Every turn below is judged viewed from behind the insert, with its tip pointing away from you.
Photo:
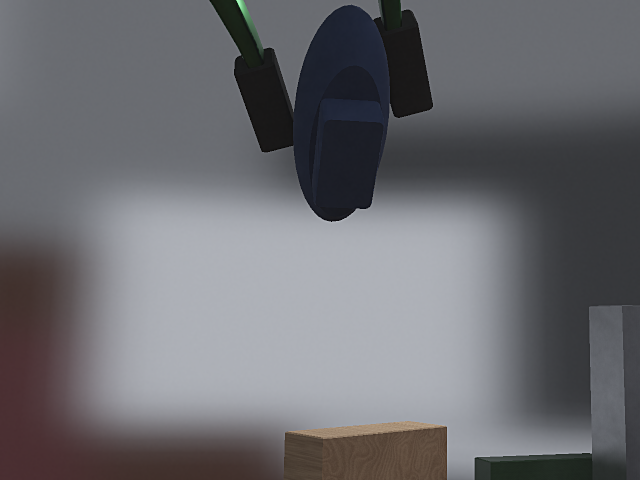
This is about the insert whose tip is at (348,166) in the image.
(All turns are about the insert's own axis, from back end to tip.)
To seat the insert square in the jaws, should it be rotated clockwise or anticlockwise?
Clockwise

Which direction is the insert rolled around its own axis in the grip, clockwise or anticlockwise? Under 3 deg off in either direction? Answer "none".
Anticlockwise
